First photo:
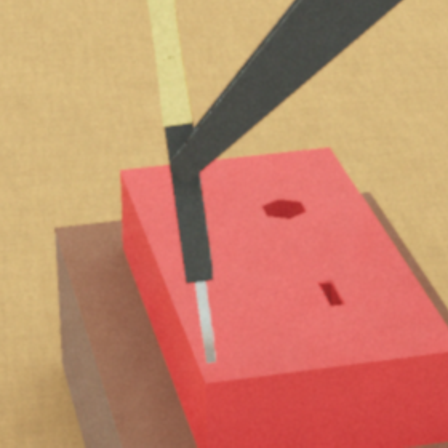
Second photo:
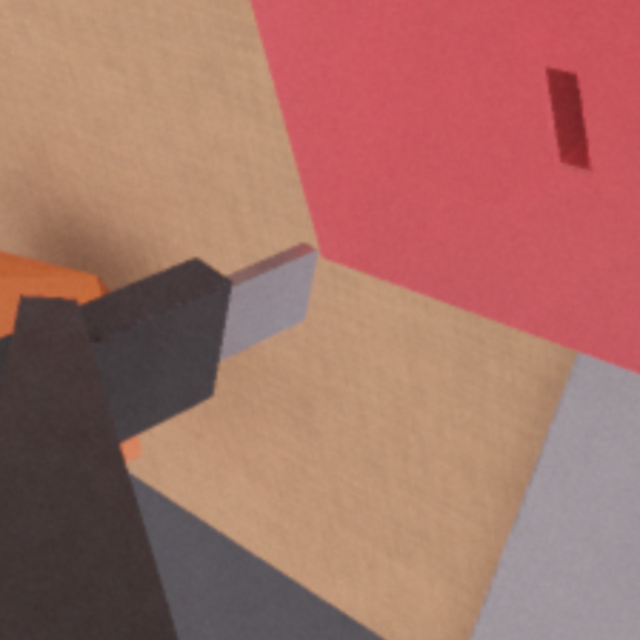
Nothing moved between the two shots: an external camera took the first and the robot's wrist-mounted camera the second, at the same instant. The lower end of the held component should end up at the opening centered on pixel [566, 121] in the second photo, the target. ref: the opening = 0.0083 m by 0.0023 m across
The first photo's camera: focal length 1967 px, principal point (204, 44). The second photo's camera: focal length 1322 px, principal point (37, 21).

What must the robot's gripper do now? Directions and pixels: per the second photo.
Swing the held component's tail end 15° to the right and 16° further from the camera, pivoting on its tip. Twist it 11° anticlockwise, as seen from its tail end. Move the held component 6.4 mm to the right and 33.2 mm nearer to the camera. Then guide it straight in.
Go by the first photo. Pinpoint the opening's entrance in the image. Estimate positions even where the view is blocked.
(331, 293)
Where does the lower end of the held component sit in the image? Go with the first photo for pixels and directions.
(211, 358)
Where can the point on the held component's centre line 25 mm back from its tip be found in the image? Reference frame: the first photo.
(189, 199)
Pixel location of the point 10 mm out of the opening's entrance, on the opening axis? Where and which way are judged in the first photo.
(331, 240)
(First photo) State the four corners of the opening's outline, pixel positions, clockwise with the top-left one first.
(318, 282), (331, 280), (344, 304), (331, 305)
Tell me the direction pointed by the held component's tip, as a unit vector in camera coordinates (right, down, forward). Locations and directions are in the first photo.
[0.14, 0.99, 0.02]
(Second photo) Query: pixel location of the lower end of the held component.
(305, 280)
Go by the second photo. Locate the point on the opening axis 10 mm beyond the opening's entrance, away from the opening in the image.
(491, 209)
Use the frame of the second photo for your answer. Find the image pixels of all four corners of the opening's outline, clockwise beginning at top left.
(543, 69), (575, 75), (589, 173), (558, 164)
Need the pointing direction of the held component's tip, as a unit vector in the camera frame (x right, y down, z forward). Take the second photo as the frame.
[0.78, -0.19, 0.60]
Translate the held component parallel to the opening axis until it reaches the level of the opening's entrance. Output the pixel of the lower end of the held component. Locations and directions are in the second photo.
(330, 254)
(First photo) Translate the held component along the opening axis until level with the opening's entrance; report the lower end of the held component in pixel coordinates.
(211, 379)
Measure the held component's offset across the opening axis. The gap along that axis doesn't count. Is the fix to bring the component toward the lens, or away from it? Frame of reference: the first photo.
Away from the lens, 27.6 mm.
